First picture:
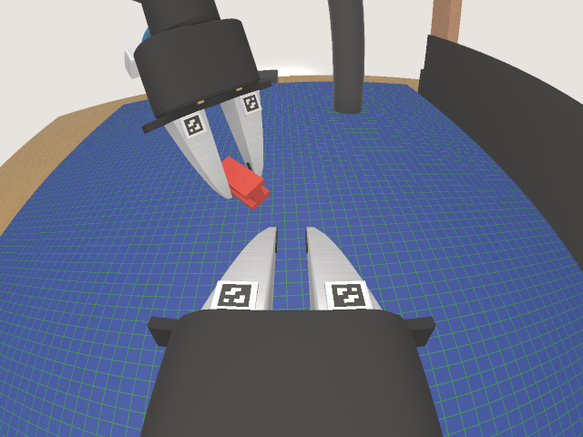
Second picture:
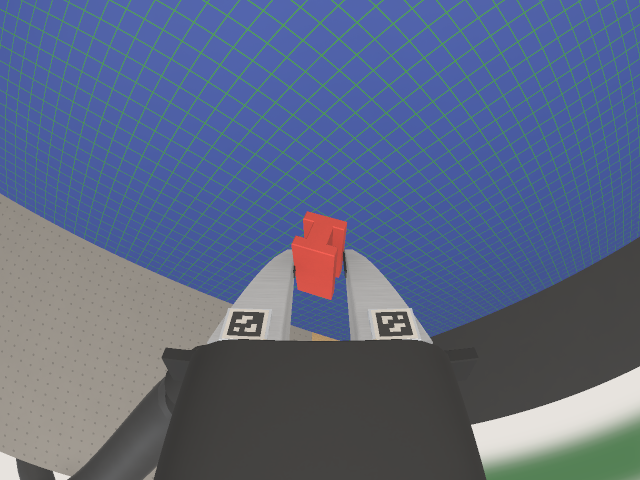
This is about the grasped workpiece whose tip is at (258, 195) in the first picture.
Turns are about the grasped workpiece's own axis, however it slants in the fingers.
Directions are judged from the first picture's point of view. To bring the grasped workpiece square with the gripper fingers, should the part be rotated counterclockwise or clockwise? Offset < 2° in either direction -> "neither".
clockwise
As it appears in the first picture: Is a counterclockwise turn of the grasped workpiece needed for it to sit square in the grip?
no
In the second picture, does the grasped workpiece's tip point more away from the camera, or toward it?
away
